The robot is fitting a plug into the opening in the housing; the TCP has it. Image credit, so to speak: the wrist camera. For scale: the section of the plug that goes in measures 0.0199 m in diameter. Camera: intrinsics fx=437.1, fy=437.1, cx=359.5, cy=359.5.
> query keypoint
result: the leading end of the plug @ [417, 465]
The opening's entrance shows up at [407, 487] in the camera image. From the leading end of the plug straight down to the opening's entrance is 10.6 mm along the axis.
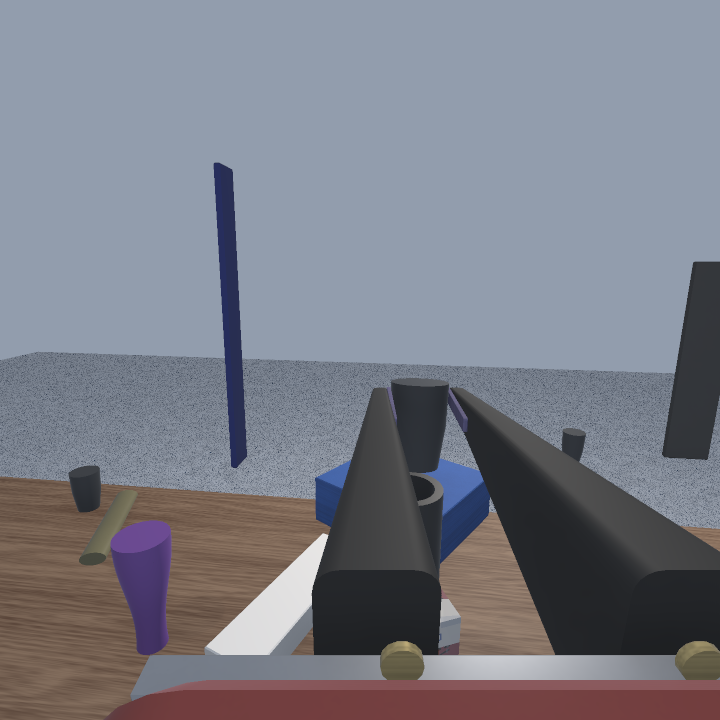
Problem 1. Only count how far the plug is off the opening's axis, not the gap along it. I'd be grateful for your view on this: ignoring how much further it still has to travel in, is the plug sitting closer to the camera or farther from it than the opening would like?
closer
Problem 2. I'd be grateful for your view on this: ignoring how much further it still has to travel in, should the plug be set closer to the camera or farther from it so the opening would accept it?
farther
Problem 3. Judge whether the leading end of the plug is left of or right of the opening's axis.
Right
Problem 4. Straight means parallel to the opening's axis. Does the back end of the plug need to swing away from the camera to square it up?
No
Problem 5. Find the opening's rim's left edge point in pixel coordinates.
[380, 485]
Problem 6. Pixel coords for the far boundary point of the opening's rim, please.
[408, 474]
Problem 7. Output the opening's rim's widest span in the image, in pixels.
54 px
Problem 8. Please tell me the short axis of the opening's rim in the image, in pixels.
26 px
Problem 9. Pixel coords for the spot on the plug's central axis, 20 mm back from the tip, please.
[418, 412]
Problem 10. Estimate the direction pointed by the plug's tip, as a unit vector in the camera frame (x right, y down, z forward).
[-0.02, 1.00, 0.09]
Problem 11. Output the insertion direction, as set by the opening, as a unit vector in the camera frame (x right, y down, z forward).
[-0.01, 0.98, 0.21]
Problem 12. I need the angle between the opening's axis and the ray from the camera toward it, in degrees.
61.9°
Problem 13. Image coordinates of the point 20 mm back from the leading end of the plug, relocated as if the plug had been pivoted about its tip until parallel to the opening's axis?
[419, 414]
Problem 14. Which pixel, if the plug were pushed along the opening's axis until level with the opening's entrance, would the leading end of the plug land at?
[416, 491]
